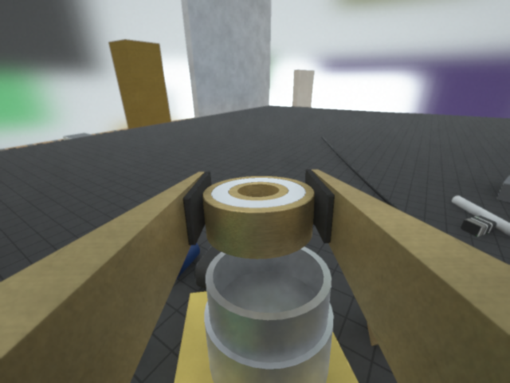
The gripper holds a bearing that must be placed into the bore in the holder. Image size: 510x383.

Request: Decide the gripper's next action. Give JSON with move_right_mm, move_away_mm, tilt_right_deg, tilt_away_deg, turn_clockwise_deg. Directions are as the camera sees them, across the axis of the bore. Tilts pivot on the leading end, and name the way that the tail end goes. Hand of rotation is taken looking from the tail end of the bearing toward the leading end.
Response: {"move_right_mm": 3.1, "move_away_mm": -7.5, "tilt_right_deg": 0, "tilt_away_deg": 0, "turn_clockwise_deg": 0}
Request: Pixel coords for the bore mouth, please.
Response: (267, 269)
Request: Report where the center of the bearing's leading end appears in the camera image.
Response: (259, 228)
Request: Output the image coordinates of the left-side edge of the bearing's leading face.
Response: (207, 229)
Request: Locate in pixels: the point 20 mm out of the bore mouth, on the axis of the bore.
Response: (267, 223)
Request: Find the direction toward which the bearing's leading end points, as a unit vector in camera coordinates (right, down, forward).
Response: [0.02, 0.95, 0.32]
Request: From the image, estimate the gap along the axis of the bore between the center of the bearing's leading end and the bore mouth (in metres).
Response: 0.0139 m
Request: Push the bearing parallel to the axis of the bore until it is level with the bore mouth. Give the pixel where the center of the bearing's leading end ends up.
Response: (259, 258)
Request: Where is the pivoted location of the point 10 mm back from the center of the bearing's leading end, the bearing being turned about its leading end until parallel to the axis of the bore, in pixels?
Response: (258, 205)
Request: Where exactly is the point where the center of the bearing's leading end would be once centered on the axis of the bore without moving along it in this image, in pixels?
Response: (267, 238)
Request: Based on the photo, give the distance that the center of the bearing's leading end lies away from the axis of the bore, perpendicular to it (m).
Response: 0.0082 m
